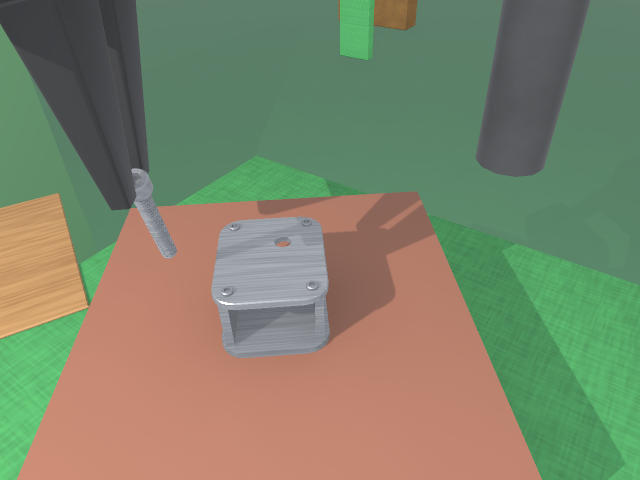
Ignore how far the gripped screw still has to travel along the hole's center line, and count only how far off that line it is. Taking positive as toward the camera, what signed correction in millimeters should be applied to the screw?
-8.7 mm
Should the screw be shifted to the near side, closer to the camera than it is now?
No
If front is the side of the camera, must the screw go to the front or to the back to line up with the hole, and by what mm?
To the back, 8.7 mm.
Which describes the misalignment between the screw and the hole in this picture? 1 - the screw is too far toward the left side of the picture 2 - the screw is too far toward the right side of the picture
1
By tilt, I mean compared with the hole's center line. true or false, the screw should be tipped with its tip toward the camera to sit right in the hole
true
